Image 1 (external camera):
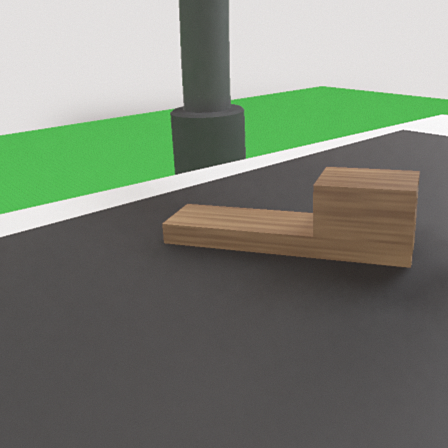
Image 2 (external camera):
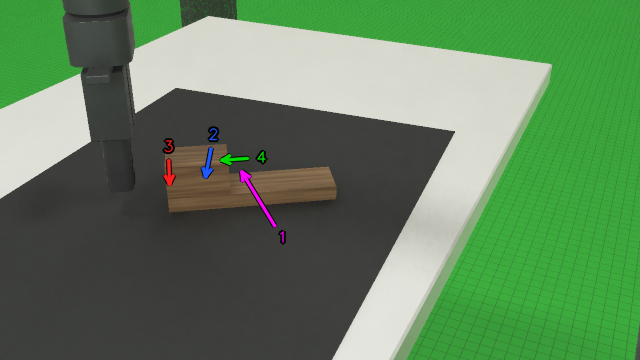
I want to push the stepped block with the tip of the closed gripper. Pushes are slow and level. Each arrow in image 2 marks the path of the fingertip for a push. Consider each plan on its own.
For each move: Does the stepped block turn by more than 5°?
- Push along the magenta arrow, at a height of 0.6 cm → Yes
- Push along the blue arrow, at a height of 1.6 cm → Yes
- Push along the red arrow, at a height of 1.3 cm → Yes
